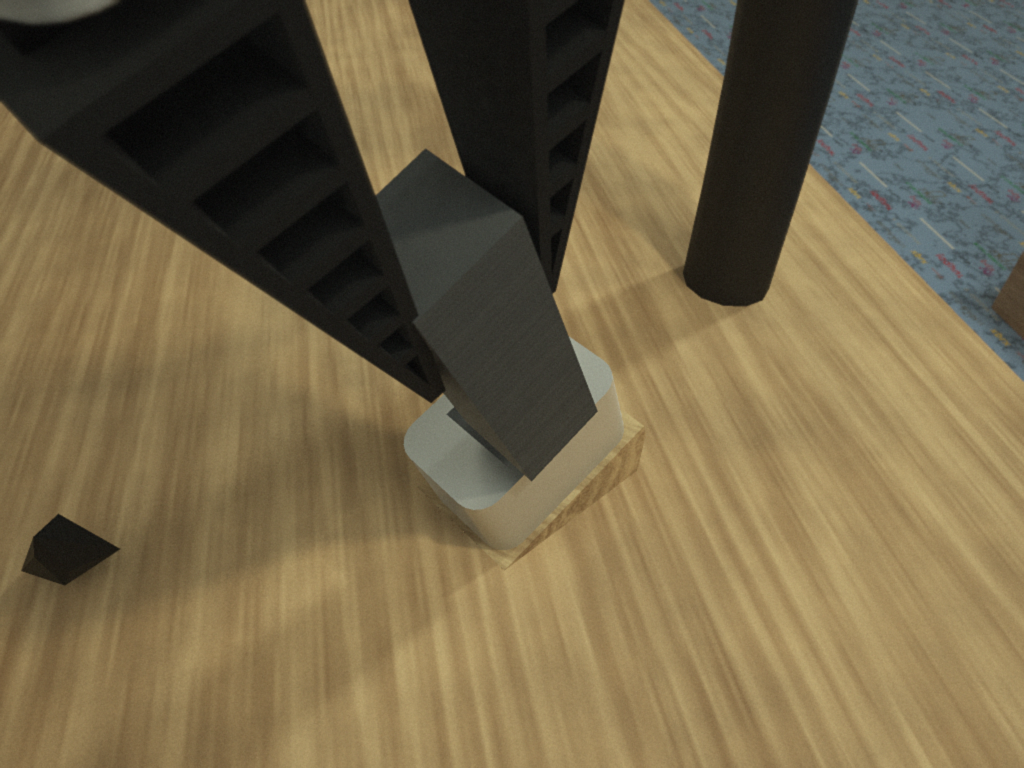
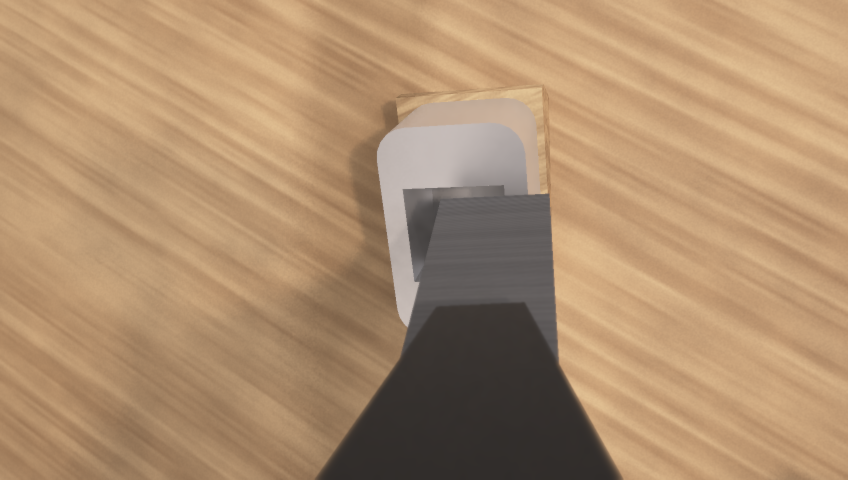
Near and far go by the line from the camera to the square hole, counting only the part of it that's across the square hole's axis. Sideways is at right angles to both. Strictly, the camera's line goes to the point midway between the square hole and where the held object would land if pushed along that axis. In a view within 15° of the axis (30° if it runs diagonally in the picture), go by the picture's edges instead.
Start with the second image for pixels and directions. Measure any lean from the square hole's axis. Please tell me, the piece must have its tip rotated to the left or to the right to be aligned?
To the right.

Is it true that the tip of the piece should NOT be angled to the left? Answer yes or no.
yes

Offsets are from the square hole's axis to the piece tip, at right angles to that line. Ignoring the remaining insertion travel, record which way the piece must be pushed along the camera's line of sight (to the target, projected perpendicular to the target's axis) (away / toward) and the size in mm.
Away, 6.4 mm

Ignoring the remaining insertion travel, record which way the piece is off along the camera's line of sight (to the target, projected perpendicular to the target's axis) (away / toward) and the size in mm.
Toward, 6.4 mm

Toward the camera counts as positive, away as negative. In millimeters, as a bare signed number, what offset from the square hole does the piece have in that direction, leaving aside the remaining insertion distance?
6.4

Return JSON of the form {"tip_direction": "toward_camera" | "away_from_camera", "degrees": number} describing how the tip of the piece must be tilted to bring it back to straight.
{"tip_direction": "away_from_camera", "degrees": 3}

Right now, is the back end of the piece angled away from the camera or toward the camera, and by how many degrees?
Away from the camera, 3 degrees

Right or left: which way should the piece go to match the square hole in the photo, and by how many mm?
Left, 12.1 mm

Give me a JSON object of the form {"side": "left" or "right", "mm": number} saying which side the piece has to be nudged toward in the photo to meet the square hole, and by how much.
{"side": "left", "mm": 12.1}

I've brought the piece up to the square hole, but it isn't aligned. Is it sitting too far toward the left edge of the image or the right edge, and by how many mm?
The right edge, 12.1 mm
